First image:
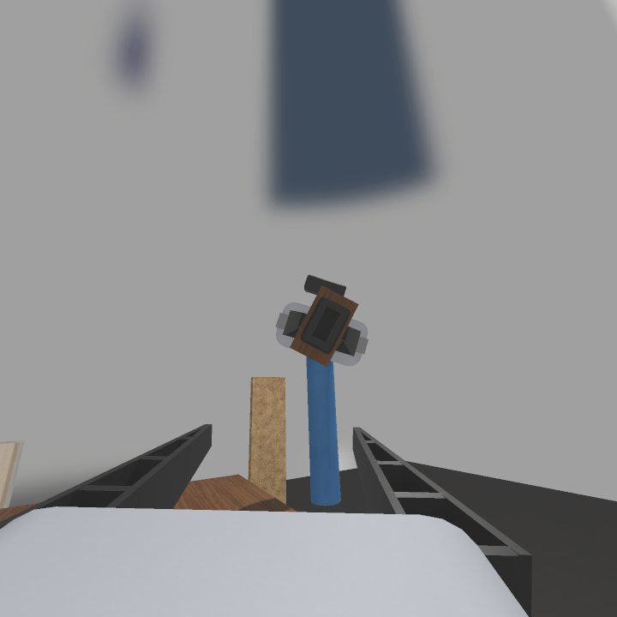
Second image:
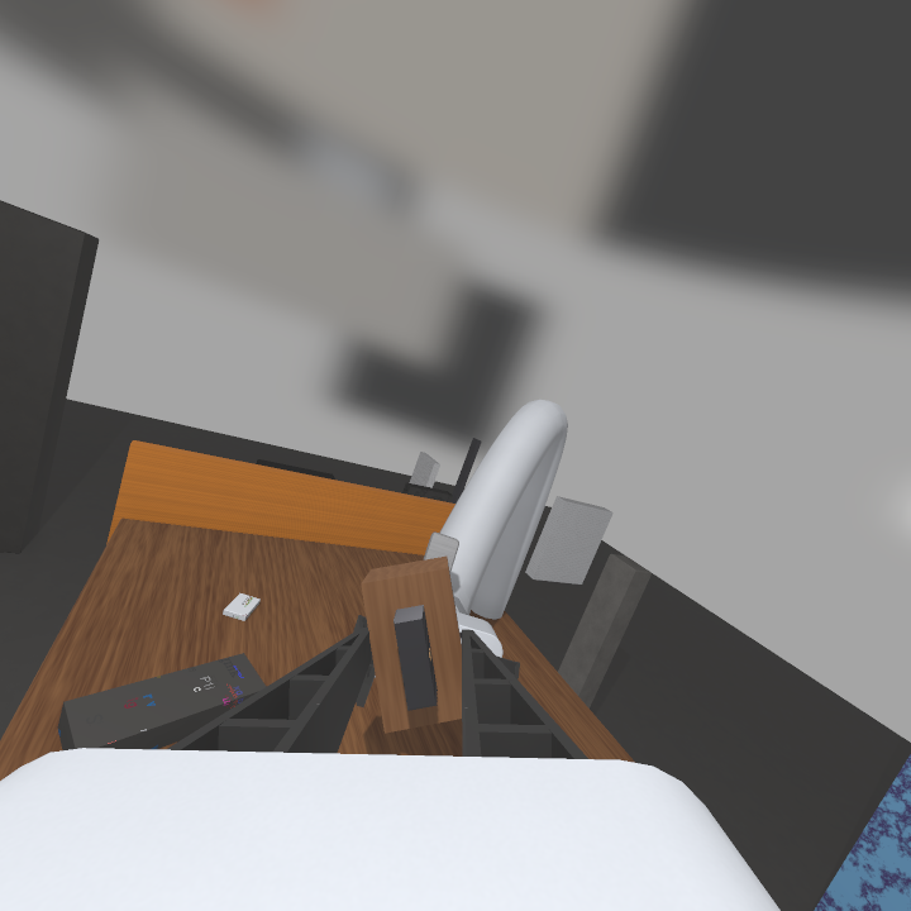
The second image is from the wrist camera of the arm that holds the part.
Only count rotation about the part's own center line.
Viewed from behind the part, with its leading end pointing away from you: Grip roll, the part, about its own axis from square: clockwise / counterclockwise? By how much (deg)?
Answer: Counterclockwise, 10°

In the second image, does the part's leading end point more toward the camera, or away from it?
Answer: Away
